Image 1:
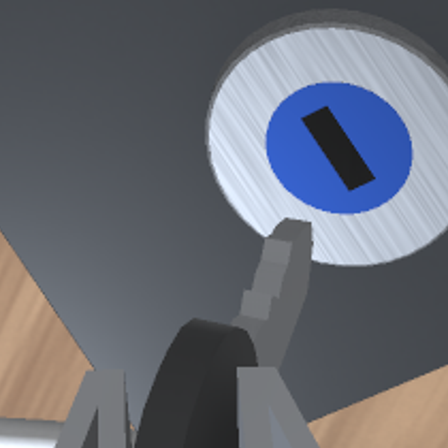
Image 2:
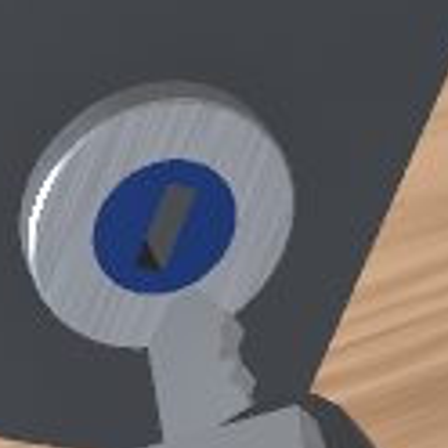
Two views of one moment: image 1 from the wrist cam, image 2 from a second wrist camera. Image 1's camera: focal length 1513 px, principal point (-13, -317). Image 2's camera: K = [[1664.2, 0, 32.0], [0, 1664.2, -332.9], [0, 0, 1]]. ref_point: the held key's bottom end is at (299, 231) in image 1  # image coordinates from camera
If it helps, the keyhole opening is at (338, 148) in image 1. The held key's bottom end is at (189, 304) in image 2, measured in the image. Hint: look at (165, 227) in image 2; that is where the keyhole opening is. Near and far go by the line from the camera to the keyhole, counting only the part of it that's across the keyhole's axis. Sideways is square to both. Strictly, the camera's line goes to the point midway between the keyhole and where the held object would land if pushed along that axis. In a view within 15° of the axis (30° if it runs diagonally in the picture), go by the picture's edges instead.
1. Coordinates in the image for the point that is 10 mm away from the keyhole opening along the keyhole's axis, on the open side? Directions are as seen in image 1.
(334, 202)
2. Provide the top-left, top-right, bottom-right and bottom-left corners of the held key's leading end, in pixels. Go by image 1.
(285, 217), (311, 222), (313, 244), (287, 240)
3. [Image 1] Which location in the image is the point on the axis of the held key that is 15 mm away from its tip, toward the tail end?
(254, 346)
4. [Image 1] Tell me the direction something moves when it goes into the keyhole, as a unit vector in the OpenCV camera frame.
[0.25, -0.20, 0.95]
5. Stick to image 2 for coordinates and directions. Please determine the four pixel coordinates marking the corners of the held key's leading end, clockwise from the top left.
(170, 303), (192, 286), (209, 305), (187, 323)
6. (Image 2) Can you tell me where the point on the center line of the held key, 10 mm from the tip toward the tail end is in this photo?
(205, 375)
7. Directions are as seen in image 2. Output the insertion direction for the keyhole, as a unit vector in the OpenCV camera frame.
[-0.24, -0.24, 0.94]
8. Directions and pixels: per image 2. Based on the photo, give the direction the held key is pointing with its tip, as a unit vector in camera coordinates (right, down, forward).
[-0.03, -0.18, 0.98]
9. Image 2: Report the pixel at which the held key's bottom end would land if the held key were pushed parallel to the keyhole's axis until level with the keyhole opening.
(140, 213)
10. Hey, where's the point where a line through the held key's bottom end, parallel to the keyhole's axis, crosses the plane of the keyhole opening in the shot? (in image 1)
(307, 154)
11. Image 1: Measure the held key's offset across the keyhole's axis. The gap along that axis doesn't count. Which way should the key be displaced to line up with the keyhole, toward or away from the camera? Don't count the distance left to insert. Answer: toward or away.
toward
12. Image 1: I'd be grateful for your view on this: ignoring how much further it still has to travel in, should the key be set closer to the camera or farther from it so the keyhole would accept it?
closer
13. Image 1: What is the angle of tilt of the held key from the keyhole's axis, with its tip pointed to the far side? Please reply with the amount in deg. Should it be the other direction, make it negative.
-8.1
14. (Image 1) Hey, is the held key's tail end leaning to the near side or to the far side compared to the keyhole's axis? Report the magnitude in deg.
8.1 deg to the far side
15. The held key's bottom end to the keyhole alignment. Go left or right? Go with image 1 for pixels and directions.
right
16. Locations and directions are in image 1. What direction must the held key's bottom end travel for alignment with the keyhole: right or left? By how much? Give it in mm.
2.9 mm right
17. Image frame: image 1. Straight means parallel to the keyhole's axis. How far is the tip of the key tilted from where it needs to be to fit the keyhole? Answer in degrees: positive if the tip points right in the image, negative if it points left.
+10.2°
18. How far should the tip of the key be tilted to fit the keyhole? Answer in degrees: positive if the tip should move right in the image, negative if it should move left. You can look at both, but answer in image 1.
-10.2°
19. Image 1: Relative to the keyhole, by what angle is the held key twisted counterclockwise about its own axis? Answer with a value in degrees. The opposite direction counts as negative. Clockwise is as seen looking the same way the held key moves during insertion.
-29.8
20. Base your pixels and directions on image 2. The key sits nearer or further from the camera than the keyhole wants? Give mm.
Nearer, 2.7 mm.
